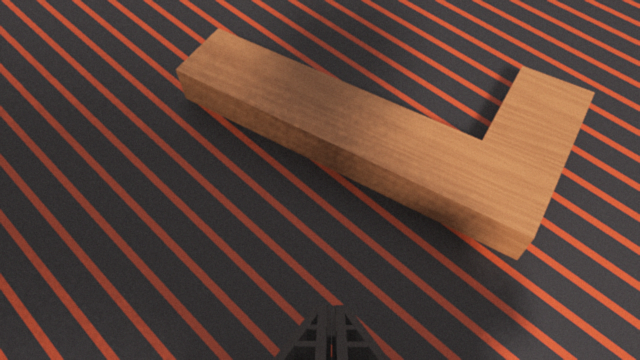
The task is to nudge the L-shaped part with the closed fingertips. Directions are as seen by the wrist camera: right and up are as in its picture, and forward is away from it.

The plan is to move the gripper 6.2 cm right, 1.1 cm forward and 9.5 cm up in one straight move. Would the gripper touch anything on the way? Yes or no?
No

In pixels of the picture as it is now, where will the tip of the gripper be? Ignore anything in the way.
(535, 3)

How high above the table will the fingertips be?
5.1 cm
